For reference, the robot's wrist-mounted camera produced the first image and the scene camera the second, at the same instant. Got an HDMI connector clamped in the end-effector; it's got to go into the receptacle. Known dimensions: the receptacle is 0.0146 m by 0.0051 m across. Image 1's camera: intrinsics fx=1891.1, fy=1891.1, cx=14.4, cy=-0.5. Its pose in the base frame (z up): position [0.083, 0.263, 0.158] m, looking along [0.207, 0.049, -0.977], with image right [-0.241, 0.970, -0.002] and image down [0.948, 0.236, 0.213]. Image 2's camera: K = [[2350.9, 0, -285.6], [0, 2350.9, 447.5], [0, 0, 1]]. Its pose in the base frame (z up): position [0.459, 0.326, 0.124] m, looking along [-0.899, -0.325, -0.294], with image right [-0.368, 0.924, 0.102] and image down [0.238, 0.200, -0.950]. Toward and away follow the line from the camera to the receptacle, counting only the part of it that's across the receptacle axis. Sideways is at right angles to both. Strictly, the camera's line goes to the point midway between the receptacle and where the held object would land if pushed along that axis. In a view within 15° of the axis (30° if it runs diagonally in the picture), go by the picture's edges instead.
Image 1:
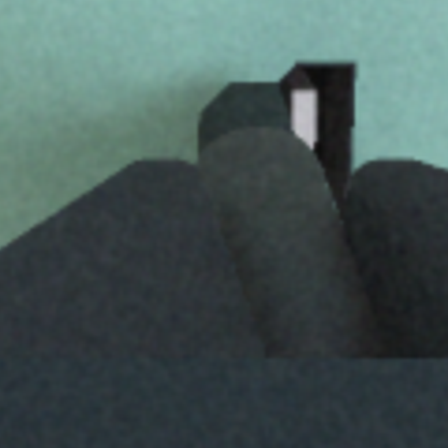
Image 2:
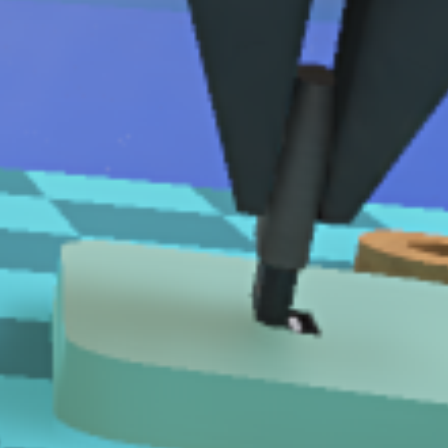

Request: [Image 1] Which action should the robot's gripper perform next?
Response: Swing the HDMI connector's tail end 3° right and 7° to the near side, pivoting on its tip. Shift the HDMI connector 4 mm right and 2 mm to the far side. Then push it straight in.
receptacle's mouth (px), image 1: x=303, y=184
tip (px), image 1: x=233, y=188
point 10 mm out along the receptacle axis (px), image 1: x=330, y=240
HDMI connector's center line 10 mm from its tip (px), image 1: x=253, y=267
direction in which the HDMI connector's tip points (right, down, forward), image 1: [0.00, -0.34, 0.94]
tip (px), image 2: x=268, y=310
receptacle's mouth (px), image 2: x=297, y=321
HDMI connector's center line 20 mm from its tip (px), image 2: x=293, y=181
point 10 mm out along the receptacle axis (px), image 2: x=309, y=255
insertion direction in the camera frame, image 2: [-0.10, 0.95, 0.29]
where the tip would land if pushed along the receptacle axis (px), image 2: x=267, y=317
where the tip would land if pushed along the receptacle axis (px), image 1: x=231, y=182

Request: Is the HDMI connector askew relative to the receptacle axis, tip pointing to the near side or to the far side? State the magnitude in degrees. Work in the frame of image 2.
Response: 8° to the far side

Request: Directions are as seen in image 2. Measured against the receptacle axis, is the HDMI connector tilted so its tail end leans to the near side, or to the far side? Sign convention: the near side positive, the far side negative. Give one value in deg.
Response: 8
